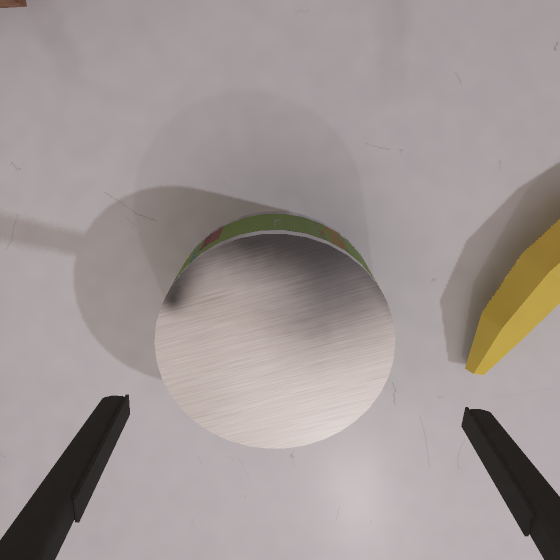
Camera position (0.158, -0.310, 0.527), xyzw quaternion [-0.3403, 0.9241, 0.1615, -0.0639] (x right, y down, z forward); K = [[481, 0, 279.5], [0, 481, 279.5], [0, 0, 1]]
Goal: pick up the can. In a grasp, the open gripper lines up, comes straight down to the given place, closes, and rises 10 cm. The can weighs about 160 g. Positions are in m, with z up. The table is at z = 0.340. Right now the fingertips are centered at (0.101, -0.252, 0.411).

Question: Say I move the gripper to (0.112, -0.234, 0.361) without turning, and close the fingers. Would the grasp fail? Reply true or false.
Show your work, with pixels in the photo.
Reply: Open fingertips: (114, 342) and (361, 351)
Their height above the table: 0.021 m
Way in: a finger hits the can at (369, 377).
Answer: true
